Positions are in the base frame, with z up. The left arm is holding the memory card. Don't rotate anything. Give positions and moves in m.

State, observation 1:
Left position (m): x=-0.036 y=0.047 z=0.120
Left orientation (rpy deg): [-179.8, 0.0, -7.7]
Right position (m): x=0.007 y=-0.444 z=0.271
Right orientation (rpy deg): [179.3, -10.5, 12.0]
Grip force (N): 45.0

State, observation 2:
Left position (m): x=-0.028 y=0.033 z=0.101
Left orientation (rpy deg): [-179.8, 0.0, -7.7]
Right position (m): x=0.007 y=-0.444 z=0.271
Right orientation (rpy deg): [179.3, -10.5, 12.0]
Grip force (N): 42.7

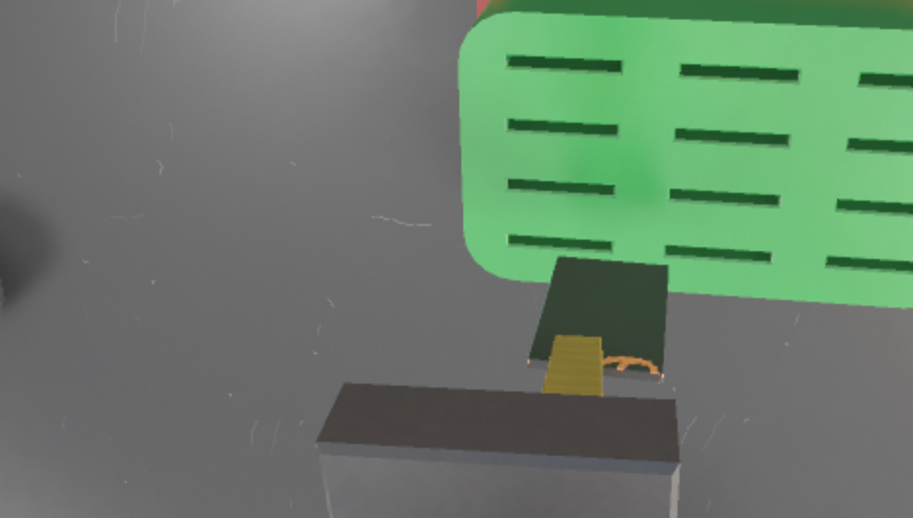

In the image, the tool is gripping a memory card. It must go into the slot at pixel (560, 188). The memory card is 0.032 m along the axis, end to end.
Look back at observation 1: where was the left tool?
x=-0.036 y=0.047 z=0.120
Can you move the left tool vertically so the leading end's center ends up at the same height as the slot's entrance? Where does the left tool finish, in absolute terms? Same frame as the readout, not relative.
x=-0.028 y=0.033 z=0.088
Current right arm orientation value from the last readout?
[179.3, -10.5, 12.0]
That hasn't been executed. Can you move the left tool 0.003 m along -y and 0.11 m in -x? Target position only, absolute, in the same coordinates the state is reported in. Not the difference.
x=-0.138 y=0.030 z=0.101
